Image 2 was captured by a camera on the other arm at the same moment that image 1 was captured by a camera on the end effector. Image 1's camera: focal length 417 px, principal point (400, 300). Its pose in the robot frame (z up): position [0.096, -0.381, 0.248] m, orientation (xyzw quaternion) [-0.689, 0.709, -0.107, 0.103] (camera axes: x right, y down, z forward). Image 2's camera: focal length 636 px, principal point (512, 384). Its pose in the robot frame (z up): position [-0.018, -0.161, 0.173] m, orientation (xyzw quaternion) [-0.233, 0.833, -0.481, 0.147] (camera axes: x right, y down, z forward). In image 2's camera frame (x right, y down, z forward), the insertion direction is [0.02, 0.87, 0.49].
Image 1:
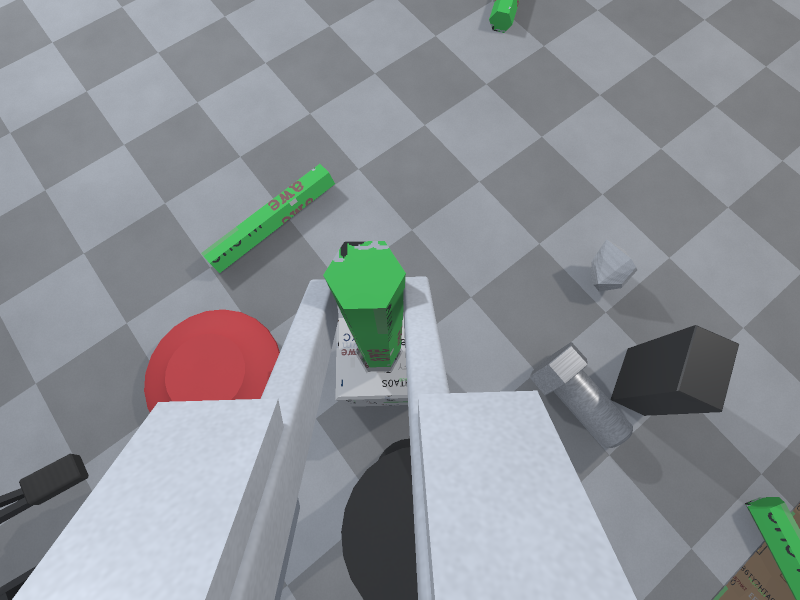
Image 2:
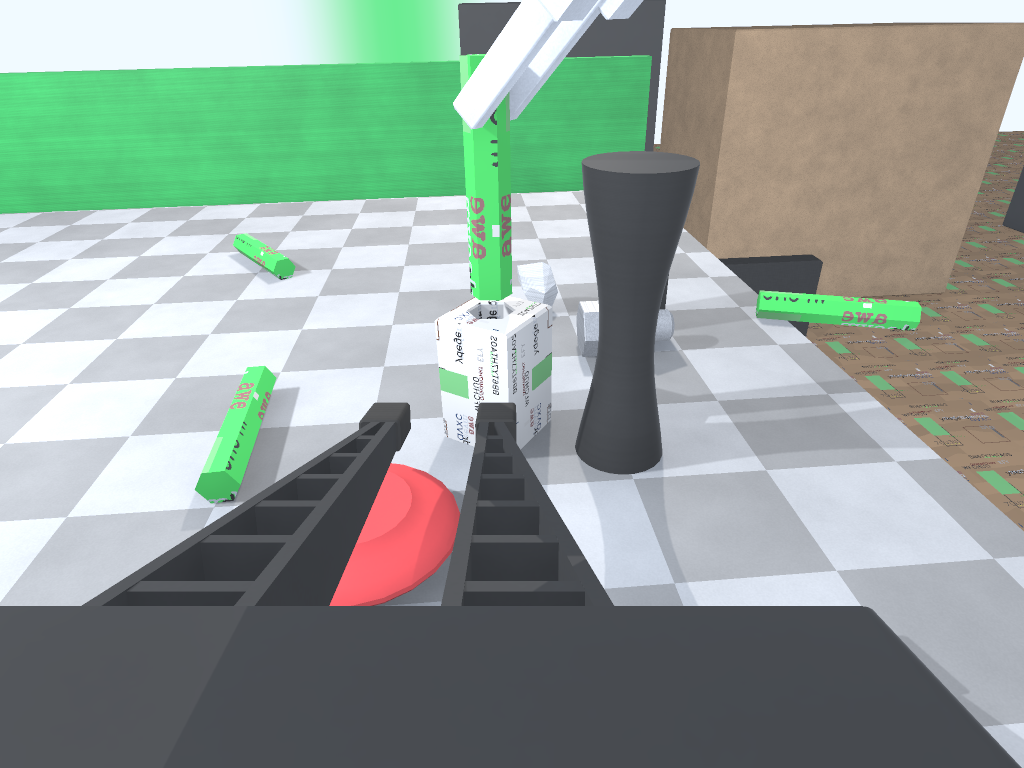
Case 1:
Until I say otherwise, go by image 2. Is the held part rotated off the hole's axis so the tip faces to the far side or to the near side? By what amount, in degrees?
0°
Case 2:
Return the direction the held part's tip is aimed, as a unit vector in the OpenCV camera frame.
[0.01, 0.87, 0.49]
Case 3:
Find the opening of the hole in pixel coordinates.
(491, 310)
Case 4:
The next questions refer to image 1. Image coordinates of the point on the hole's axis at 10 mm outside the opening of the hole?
(377, 347)
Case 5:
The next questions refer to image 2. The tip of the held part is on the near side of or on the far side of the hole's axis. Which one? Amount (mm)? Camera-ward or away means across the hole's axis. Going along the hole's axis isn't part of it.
far side, 0.7 mm
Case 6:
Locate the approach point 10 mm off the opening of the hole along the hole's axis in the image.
(490, 288)
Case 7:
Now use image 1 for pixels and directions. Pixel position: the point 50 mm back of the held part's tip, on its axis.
(374, 320)
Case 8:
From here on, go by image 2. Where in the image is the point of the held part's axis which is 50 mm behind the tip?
(487, 174)
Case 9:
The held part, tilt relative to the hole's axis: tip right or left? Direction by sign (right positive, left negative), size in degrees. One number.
0
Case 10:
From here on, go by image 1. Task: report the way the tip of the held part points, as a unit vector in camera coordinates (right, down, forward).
[-0.01, 0.29, 0.96]
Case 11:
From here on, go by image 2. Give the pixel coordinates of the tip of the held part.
(491, 293)
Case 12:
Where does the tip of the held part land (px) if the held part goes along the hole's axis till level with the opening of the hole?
(492, 309)
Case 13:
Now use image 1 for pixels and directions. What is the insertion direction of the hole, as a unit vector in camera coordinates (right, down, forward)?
[0.00, 0.29, 0.96]
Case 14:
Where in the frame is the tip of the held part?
(379, 348)
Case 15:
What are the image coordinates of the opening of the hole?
(378, 351)
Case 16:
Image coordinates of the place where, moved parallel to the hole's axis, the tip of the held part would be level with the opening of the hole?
(380, 351)
